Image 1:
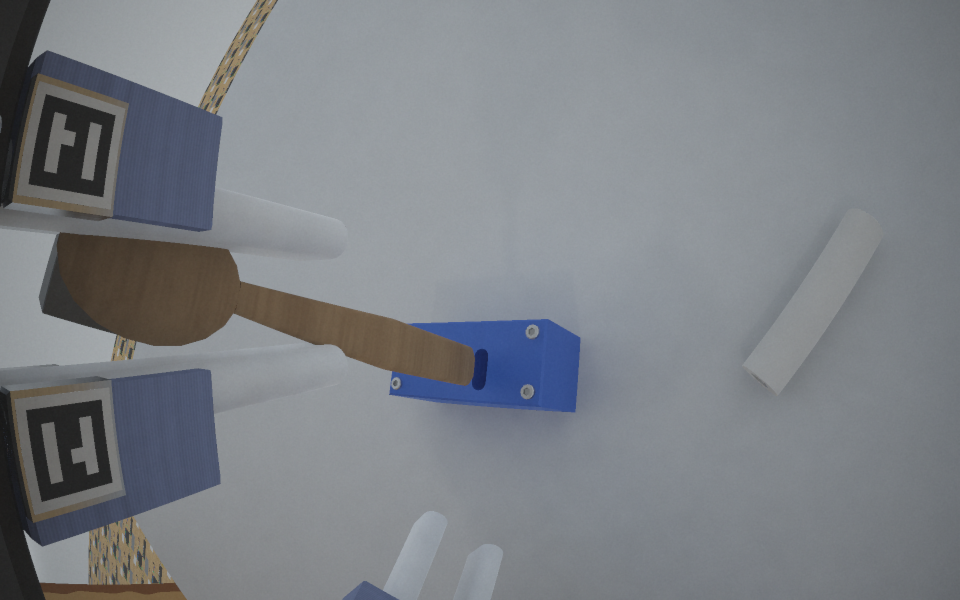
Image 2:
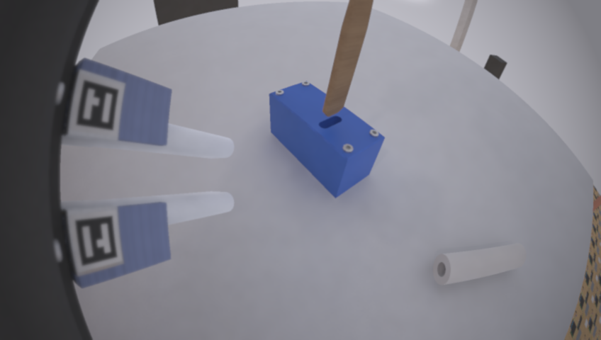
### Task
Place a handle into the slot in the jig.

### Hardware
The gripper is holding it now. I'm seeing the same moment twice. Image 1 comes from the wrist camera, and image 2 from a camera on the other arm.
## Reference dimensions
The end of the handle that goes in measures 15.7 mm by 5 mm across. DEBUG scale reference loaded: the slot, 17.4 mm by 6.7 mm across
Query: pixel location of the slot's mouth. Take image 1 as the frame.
(479, 369)
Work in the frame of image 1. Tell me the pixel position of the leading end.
(470, 367)
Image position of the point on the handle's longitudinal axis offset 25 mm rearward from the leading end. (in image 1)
(439, 358)
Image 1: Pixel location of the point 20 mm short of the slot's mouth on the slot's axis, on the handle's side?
(452, 361)
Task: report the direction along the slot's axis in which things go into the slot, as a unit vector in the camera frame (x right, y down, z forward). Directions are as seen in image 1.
[0.53, 0.26, 0.81]
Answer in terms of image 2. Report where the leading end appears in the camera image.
(332, 113)
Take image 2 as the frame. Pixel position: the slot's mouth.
(330, 121)
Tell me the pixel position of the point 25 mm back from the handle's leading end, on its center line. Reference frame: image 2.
(341, 79)
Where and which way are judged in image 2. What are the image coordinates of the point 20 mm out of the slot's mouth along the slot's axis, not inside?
(335, 94)
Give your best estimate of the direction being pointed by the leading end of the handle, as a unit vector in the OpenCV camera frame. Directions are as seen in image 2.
[-0.10, 0.53, 0.84]
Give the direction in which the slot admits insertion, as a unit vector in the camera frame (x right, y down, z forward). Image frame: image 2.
[-0.05, 0.62, 0.79]
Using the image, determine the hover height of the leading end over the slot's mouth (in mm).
7
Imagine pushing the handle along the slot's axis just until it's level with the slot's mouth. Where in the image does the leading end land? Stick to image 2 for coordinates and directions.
(330, 122)
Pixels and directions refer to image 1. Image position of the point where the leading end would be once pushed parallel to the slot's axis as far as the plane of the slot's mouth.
(479, 369)
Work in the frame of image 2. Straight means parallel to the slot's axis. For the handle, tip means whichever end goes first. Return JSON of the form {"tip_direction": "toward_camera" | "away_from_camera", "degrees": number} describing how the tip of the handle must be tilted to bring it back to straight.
{"tip_direction": "toward_camera", "degrees": 5}
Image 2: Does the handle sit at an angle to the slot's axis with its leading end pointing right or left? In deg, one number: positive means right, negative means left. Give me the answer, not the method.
-4
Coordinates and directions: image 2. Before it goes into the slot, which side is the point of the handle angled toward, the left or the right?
It's angled toward the left.
